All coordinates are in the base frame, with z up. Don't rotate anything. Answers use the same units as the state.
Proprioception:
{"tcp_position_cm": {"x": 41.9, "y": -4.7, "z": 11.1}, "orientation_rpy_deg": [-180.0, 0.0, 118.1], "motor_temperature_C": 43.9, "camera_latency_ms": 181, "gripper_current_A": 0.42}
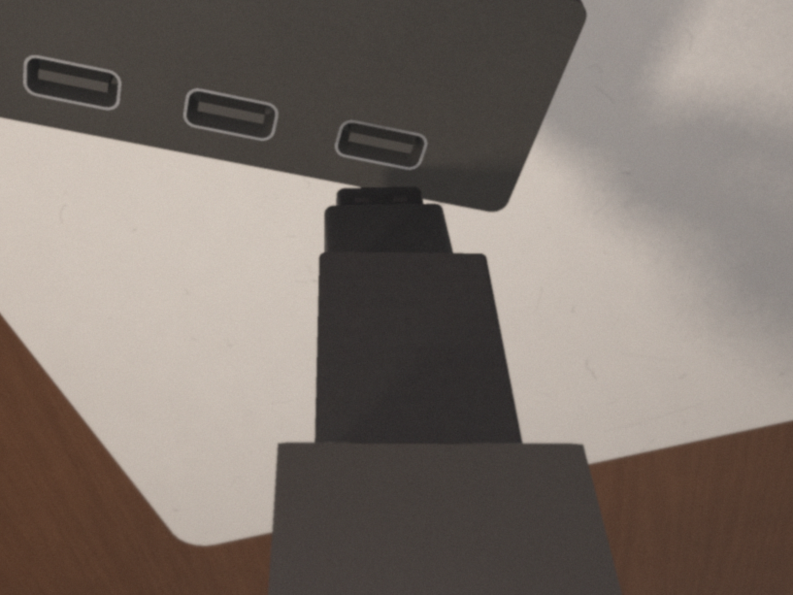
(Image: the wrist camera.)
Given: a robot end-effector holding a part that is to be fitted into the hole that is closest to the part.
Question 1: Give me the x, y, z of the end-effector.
{"x": 41.9, "y": -4.7, "z": 11.1}
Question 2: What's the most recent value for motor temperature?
43.9 C
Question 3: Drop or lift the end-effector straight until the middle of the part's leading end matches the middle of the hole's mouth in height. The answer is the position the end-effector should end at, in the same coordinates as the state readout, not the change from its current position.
{"x": 41.9, "y": -4.7, "z": 9.6}
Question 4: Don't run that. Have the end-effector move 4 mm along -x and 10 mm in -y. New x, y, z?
{"x": 41.5, "y": -5.7, "z": 11.1}
